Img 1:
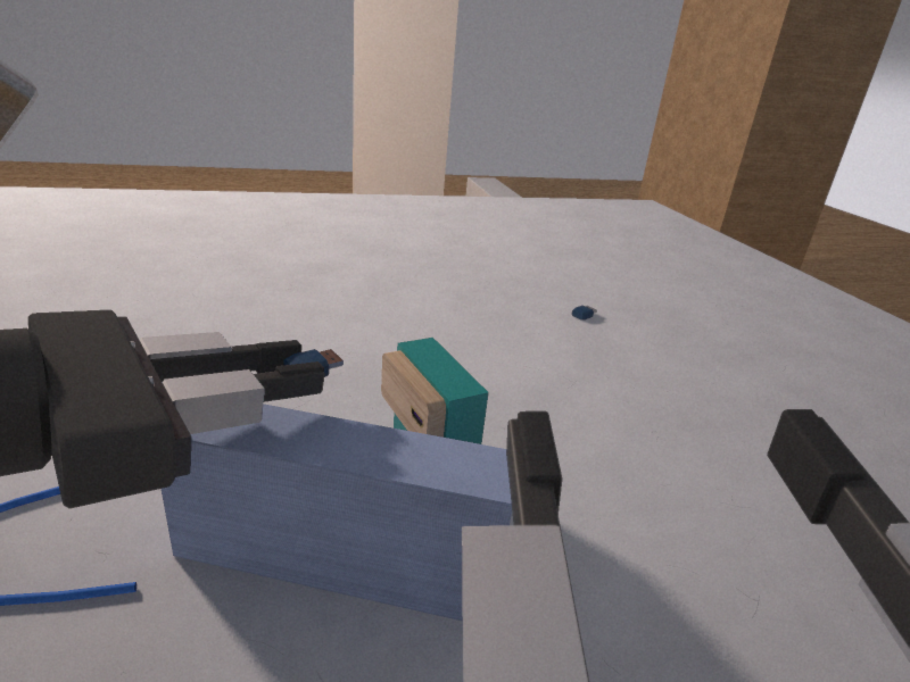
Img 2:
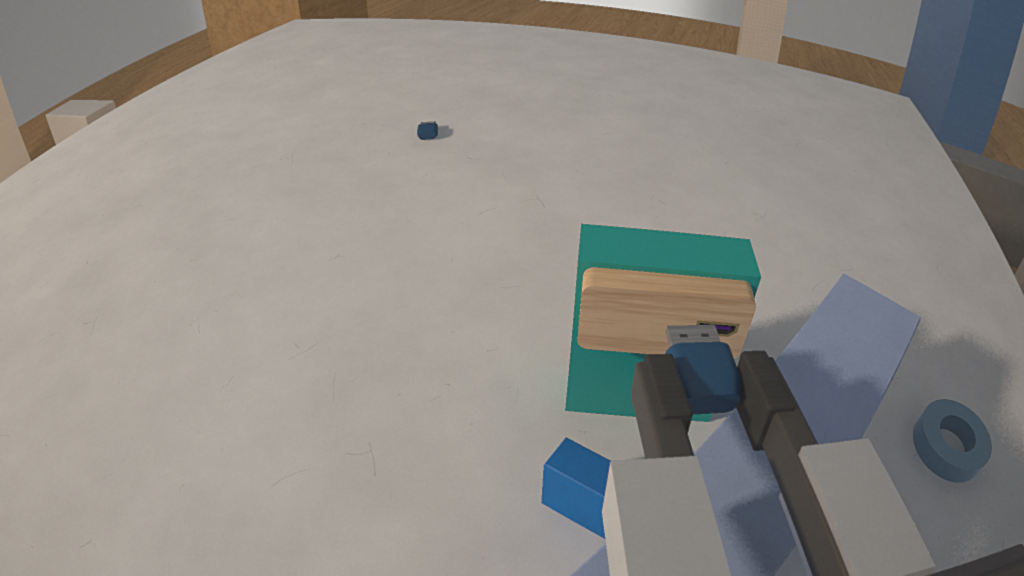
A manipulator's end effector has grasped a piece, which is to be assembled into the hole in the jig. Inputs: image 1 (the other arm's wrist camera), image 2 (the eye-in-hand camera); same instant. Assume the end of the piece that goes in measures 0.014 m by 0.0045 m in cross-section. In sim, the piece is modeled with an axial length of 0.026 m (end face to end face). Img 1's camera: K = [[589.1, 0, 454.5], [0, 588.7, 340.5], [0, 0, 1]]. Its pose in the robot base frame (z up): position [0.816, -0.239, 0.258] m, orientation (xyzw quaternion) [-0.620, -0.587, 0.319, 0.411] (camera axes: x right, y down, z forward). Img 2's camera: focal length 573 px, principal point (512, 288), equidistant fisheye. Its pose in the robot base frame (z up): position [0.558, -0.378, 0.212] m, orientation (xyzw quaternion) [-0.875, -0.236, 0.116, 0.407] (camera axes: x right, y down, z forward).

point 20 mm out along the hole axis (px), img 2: (722, 368)
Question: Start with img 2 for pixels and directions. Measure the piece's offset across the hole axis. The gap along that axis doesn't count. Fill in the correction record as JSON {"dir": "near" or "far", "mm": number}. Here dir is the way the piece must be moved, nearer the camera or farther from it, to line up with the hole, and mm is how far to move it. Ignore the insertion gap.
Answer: {"dir": "far", "mm": 38.7}
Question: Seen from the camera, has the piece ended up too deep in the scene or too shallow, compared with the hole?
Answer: Too shallow
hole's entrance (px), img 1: (416, 417)
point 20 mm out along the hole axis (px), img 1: (383, 425)
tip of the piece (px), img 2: (689, 330)
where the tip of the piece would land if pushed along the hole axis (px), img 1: (404, 347)
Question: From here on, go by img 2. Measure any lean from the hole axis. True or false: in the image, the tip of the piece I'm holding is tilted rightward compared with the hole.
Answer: False
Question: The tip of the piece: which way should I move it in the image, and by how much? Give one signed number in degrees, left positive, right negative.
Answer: -8°
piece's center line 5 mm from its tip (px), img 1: (328, 360)
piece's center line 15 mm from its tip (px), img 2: (701, 370)
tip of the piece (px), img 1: (337, 358)
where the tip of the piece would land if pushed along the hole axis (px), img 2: (678, 249)
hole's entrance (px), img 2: (716, 328)
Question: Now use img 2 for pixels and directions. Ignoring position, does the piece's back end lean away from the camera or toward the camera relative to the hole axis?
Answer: away
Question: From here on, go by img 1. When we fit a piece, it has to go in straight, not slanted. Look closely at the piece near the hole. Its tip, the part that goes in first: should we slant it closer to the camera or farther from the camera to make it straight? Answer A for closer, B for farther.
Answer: A
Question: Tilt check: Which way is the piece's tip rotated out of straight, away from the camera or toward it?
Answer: The tip is rotated 7° away from the camera.
